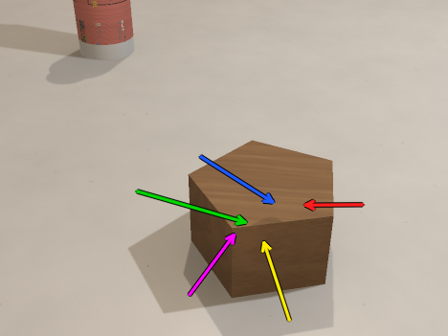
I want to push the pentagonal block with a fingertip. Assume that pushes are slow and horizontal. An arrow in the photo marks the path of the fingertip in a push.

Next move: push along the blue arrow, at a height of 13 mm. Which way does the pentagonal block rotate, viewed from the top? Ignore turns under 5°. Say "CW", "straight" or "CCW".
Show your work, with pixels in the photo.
The push goes from [200, 156] to [272, 201].
In the photo, it goes mostly right.
The center of mass is at [266, 215]. Projected to the push's height, it's at [265, 227].
The push's line passes above the center of mass.
Pushing right, above the center of mass, turns it clockwise.
Answer: CW
